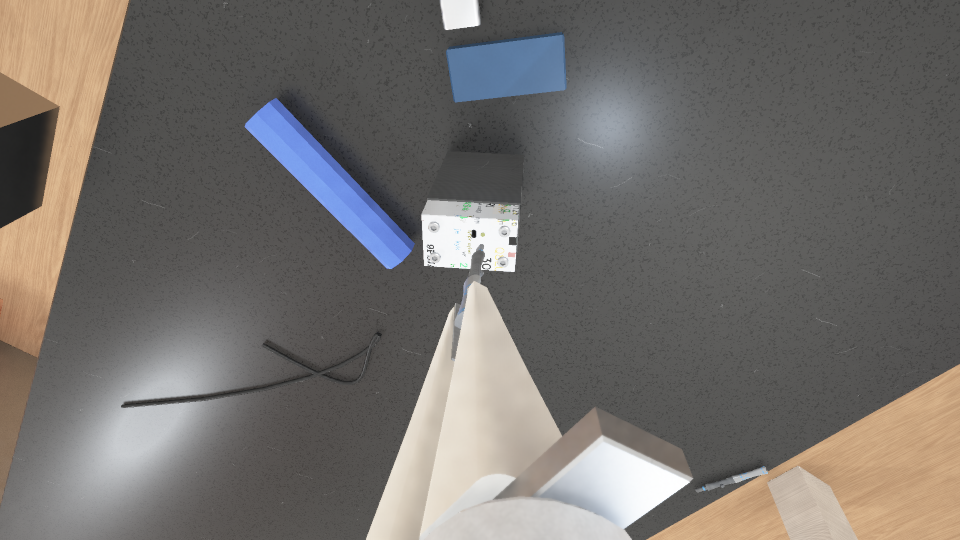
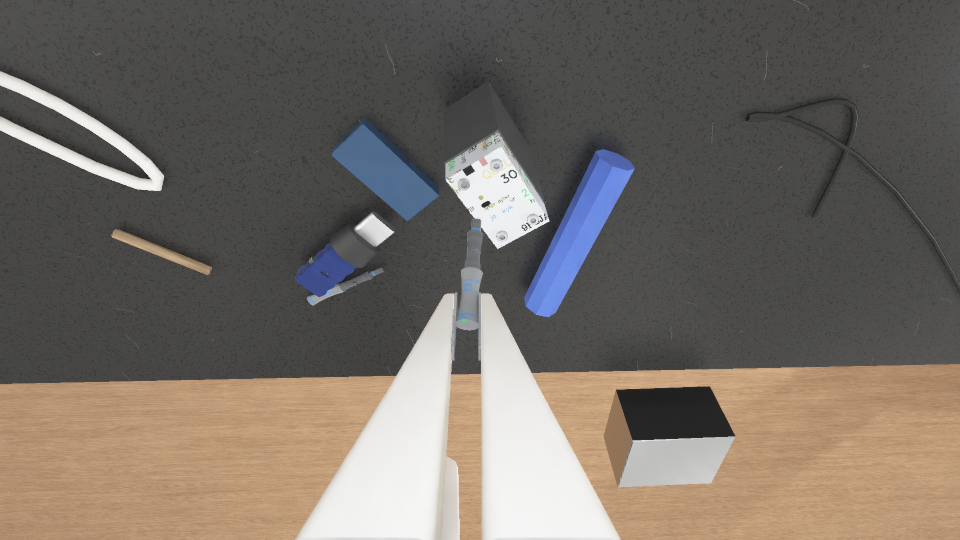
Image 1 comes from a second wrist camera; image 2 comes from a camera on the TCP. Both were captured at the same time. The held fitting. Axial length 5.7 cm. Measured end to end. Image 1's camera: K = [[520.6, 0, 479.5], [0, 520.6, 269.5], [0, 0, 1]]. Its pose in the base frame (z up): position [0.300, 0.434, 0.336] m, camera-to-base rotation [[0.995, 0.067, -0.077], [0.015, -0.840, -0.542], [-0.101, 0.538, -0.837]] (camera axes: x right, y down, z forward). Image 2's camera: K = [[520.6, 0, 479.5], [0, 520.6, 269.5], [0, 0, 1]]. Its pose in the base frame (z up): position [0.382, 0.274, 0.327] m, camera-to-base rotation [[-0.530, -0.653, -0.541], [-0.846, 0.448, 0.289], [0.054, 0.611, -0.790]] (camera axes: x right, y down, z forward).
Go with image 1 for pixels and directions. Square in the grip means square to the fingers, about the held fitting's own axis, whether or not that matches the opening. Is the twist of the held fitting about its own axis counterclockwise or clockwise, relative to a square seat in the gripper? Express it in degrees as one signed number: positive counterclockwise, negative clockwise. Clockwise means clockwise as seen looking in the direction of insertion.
-6
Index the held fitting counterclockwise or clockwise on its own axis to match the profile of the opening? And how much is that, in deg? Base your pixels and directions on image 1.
Counterclockwise, 38°
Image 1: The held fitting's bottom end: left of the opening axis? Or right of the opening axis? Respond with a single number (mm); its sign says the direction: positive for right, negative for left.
+3.9
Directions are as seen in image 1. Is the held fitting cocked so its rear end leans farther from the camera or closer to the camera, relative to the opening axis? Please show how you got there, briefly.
Tip at (480, 247)
30 mm back along its center line: (472, 280)
If it were straight, that would be at (471, 289)
The difference has a component of 7.7 px closer to the camera
At about 2.27 px/mm, that's 7.7 / 2.27 = 3.4 mm
Its rear end leans asin(3.4 / 30) = 7° that way, so its tip points farther from the camera
=> Closer
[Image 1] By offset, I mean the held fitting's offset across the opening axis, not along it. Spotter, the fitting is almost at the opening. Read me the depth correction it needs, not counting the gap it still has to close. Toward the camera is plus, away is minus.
-3.6 mm
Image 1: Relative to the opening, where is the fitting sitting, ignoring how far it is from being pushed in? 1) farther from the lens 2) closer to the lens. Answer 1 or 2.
2
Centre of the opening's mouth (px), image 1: (473, 233)
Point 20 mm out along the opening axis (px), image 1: (468, 257)
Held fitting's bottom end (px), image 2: (476, 220)
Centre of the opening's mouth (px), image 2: (485, 204)
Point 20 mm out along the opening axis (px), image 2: (489, 230)
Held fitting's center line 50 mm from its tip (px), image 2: (468, 309)
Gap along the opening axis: 16.3 mm
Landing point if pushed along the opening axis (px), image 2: (474, 199)
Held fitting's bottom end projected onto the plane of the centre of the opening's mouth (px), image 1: (484, 228)
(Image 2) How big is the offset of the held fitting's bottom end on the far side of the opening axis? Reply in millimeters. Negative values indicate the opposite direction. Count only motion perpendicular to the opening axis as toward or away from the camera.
-2.7
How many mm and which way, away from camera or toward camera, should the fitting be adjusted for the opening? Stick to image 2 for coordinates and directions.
2.7 mm away from the camera.
